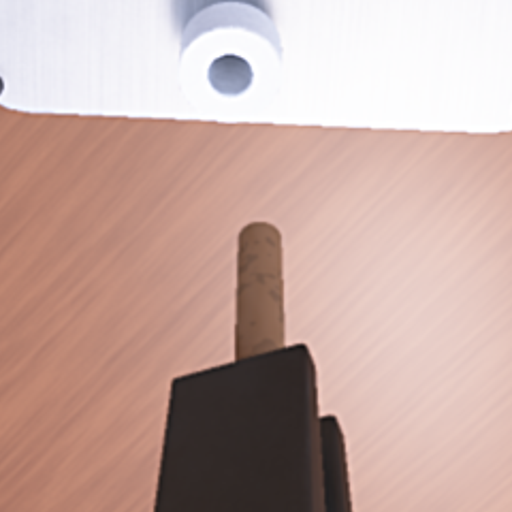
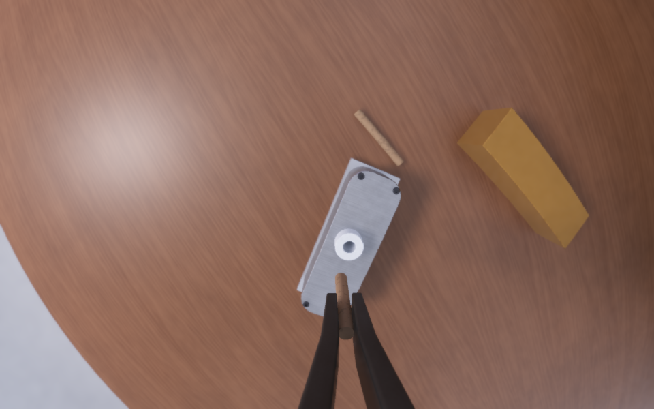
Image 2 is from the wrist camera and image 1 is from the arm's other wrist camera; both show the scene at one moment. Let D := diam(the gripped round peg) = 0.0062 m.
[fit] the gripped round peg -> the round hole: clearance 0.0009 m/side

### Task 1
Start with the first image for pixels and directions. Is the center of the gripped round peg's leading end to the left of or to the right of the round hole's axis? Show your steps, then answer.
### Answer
Tip at (259, 240), round hole at (229, 75)
Gap along the axis ≈ 38.4 mm
Pushed straight in, it lands at (259, 104)
Its miss has a component of 30.4 px to the right
Scale that way ≈ 5.86 px/mm
Offset = 30.4 / 5.86 = 5.2 mm
Answer: Right
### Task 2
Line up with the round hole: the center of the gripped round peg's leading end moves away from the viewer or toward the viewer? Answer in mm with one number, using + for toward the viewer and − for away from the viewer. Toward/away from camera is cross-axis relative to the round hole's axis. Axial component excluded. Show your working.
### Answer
The first image: tip at (259, 240), round hole at (229, 75)
The second image: tip at (340, 278), round hole at (349, 247)
Let g be the gap along the axis, d the offset away from the first image's camera, and s the offset to the right in the first image
s ≈ 5.2 mm
In the first image it looks 22.4 mm out along the axis: 0.46 g + 0.89 d - 0.03 s = 22.4
In the second image it looks 14.8 mm out along the axis: 0.35 g - 0.5 d + 0.79 s = 14.8
Solving: g = 38.4 mm, d = 5.5 mm
Answer: 5.5
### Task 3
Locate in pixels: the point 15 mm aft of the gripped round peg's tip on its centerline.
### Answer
(259, 312)
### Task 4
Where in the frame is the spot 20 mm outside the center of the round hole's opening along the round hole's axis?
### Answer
(226, 136)
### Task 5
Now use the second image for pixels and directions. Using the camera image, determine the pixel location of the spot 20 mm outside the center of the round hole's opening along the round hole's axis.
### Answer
(351, 259)
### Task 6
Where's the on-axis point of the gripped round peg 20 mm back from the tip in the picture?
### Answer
(342, 296)
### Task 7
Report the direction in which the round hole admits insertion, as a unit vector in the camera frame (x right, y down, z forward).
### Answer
[0.00, -0.21, 0.98]
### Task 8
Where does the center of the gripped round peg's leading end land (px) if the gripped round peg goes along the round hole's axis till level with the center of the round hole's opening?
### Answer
(338, 251)
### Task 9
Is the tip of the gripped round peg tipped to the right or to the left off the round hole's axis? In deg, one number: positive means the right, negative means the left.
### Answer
0
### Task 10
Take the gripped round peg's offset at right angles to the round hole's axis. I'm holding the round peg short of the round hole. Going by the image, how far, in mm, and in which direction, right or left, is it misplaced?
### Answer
7.3 mm, left
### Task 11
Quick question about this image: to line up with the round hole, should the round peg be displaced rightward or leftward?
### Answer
It should be displaced rightward.
